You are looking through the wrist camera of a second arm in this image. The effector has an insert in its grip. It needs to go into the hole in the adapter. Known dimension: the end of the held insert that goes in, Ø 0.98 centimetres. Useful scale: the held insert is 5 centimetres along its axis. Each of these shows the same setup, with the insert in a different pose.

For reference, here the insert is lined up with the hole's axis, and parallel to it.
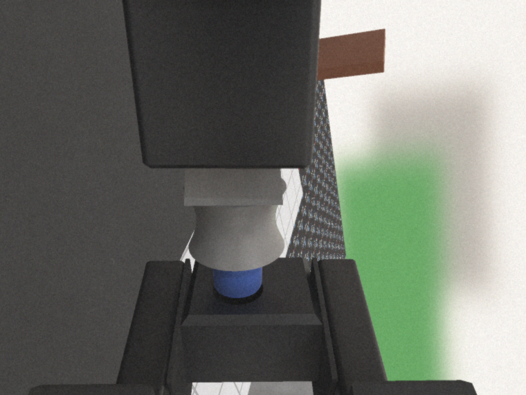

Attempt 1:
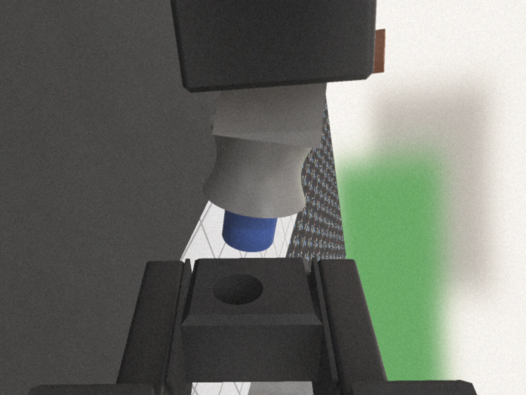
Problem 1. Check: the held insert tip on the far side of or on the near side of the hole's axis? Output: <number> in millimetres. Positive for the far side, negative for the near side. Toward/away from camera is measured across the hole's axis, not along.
-2

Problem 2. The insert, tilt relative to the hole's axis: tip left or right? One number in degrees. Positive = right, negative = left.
-8
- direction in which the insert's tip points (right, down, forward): [-0.14, 0.90, 0.42]
